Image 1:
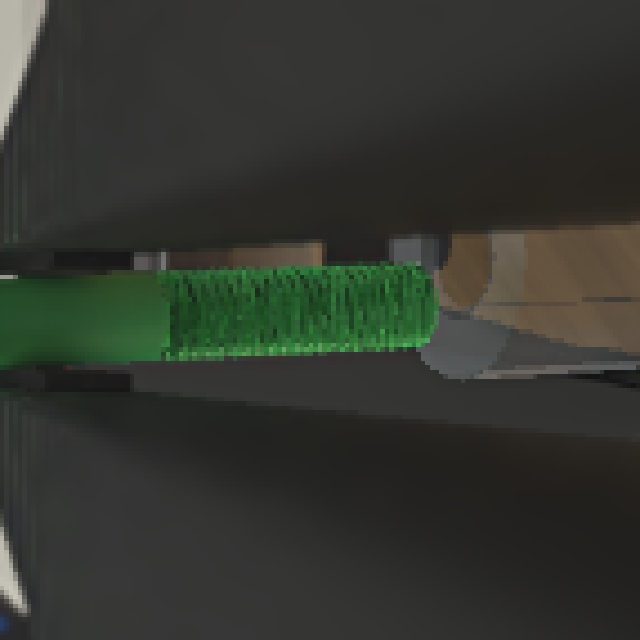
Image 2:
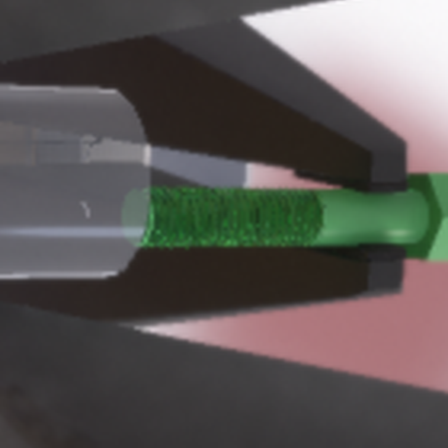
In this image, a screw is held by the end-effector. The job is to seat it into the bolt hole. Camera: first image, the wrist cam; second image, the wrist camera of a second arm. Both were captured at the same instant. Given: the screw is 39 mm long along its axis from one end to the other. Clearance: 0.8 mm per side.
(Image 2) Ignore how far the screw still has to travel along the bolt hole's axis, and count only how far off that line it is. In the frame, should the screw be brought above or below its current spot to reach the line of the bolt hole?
Above
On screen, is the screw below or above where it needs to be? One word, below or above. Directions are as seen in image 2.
below
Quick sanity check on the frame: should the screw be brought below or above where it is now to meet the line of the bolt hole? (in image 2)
Above
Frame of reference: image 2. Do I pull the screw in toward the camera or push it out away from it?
Pull it in toward the camera, 1.4 mm.
